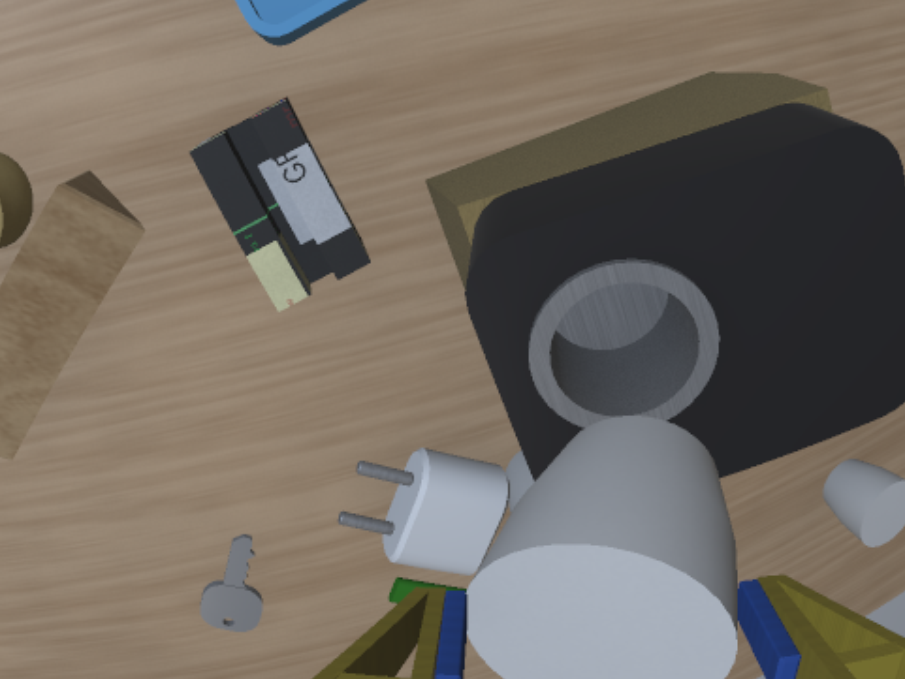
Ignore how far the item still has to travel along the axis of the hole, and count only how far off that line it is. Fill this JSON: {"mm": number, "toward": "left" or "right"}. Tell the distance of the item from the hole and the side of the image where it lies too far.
{"mm": 4.0, "toward": "left"}
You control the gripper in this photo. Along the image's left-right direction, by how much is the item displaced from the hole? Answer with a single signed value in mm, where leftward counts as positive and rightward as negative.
+4.0 mm
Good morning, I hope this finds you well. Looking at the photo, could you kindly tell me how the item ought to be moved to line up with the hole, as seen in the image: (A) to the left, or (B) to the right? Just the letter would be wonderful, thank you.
B
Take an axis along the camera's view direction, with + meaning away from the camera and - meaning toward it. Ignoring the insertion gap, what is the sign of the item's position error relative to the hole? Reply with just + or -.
-
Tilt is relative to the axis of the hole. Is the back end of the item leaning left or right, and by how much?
Left, 17°
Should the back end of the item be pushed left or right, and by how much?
Right, 17°
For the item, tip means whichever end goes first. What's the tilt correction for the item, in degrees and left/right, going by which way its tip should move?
17° left
